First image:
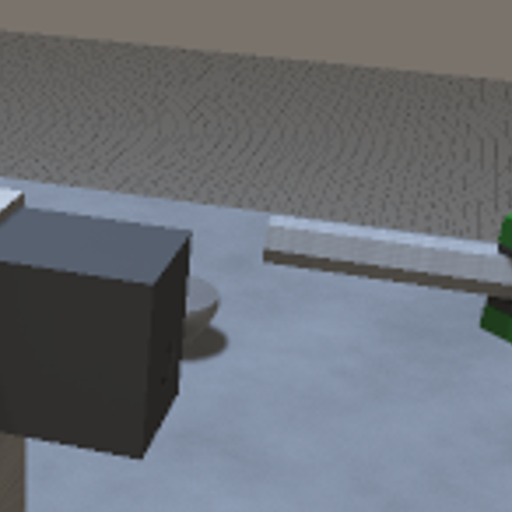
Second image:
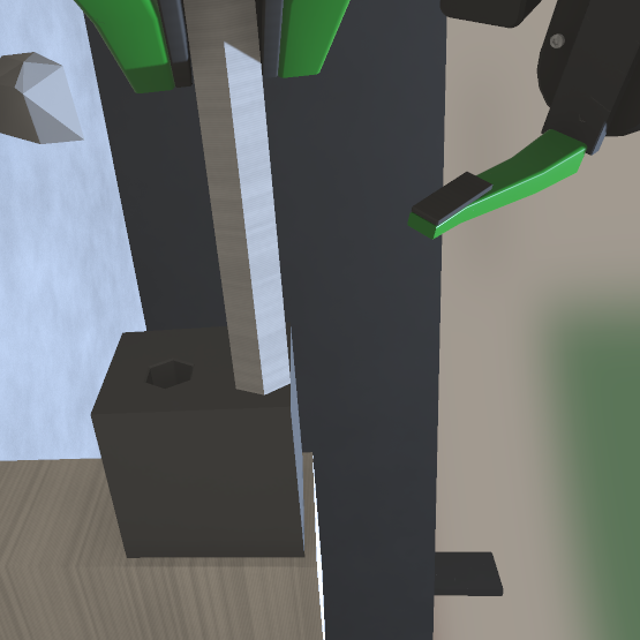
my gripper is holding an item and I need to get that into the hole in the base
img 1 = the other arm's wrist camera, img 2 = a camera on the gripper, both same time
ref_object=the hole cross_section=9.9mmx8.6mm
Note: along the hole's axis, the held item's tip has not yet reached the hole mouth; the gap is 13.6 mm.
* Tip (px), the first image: [267, 238]
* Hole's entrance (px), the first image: [168, 364]
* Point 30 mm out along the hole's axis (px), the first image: [316, 390]
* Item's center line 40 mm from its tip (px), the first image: [469, 267]
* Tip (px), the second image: [262, 377]
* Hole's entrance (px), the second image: [169, 372]
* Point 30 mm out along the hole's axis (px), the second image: [142, 230]
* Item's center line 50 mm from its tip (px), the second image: [223, 36]
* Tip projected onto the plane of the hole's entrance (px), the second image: [270, 446]
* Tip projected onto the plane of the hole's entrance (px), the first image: [203, 229]

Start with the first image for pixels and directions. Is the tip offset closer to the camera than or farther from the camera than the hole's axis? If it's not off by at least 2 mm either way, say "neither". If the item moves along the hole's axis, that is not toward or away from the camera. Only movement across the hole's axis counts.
Farther

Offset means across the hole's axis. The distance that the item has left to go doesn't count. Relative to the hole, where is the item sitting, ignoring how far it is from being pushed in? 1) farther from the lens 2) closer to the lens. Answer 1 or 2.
1

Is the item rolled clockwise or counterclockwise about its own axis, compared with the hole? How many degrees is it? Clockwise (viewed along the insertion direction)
Counterclockwise, 5.9 degrees

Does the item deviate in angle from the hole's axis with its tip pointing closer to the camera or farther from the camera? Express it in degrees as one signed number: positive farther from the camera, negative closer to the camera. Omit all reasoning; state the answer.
0.0
